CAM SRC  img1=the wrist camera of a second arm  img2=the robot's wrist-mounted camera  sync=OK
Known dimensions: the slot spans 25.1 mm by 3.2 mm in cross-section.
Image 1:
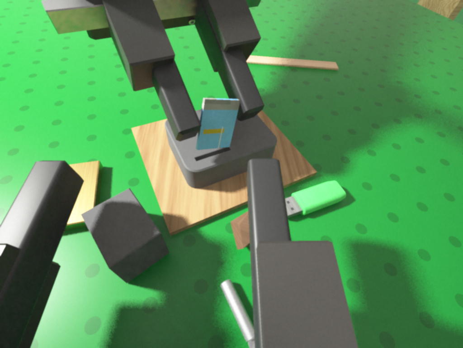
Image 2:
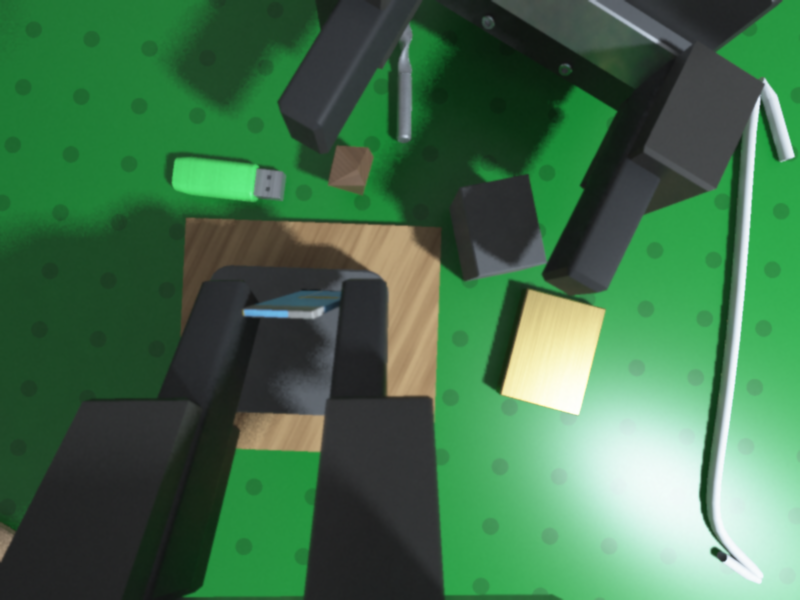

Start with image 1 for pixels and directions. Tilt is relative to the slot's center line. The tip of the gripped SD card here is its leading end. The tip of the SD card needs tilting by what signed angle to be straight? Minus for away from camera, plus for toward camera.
-19°
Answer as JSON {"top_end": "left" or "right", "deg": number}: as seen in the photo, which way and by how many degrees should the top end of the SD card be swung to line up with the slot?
{"top_end": "left", "deg": 10}
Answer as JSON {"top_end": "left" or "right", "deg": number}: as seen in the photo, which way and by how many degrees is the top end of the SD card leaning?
{"top_end": "right", "deg": 10}
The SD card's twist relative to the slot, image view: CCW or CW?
CCW
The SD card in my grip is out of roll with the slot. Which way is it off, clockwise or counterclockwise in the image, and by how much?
Counterclockwise, by 3°.
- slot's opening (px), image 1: (213,153)
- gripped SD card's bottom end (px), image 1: (213,147)
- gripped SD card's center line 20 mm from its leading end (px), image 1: (218,118)
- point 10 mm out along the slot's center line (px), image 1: (213,142)
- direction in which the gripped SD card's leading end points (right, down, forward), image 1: [-0.21, 0.82, 0.54]
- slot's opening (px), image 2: (333,294)
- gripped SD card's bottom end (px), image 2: (330,293)
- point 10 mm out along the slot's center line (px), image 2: (327,293)
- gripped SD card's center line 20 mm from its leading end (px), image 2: (299,305)
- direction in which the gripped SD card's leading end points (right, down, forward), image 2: [0.29, -0.19, 0.94]
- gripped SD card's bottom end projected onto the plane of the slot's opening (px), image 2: (333,294)
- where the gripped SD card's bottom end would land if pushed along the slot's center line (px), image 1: (213,153)
